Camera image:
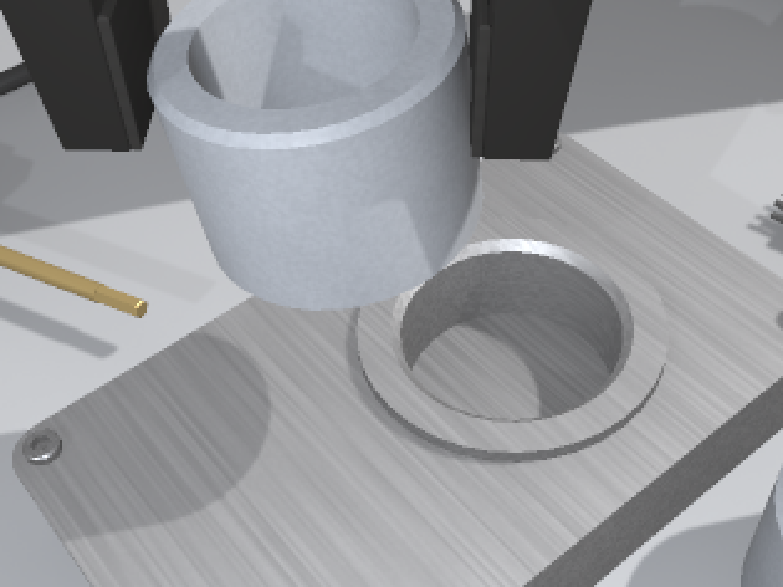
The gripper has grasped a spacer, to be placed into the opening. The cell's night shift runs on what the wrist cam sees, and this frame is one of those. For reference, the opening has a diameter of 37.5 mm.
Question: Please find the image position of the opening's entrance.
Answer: [511, 323]
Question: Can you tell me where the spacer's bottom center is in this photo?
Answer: [344, 206]
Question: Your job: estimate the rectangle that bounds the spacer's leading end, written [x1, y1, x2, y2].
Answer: [209, 118, 482, 309]
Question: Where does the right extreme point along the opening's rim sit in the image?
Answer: [622, 317]
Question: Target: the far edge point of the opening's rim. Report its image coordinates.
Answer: [501, 245]
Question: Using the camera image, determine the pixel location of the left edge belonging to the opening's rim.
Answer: [399, 330]
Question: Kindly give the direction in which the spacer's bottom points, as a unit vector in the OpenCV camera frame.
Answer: [0.12, 0.61, 0.78]
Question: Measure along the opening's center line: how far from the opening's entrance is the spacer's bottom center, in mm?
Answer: 37 mm
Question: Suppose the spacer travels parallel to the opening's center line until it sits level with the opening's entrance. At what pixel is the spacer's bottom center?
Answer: [370, 375]
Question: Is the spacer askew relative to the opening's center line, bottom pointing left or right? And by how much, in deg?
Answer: right, 4 degrees
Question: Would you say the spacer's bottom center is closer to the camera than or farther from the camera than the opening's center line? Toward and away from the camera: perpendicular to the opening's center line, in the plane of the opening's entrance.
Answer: closer
